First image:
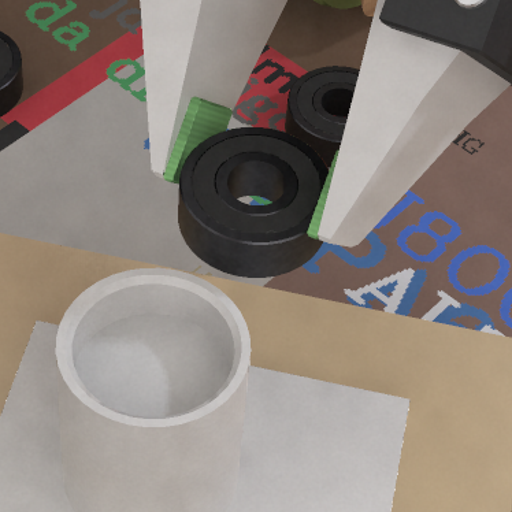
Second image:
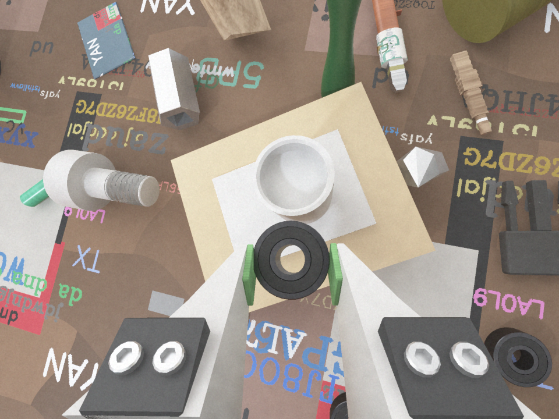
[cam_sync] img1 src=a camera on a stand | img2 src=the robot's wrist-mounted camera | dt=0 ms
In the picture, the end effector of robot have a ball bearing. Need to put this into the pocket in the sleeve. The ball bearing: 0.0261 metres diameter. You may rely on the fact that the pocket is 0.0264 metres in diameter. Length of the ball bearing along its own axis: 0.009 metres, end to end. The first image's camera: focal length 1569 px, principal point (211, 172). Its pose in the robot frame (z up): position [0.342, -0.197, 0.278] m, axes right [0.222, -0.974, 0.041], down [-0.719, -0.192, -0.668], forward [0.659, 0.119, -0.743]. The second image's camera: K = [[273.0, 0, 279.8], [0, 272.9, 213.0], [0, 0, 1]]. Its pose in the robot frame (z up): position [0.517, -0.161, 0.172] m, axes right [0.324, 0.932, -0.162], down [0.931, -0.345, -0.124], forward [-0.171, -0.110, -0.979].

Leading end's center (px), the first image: (252, 217)
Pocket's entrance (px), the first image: (153, 344)
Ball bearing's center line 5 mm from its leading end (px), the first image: (254, 199)
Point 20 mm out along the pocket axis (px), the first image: (155, 267)
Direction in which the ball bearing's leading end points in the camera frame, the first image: [-0.04, 0.65, 0.76]
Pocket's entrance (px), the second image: (292, 174)
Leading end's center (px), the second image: (293, 258)
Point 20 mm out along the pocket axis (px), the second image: (284, 158)
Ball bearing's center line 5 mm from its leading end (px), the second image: (291, 259)
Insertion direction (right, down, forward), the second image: [0.16, 0.12, 0.98]
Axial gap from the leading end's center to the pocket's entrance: 0.5 mm
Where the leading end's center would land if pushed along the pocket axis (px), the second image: (293, 258)
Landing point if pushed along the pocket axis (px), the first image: (252, 219)

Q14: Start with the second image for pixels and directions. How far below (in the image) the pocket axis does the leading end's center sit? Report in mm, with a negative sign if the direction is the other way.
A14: 31.7

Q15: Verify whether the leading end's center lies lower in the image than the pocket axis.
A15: Yes

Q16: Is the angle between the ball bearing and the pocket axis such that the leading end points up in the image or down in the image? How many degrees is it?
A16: 1 deg down
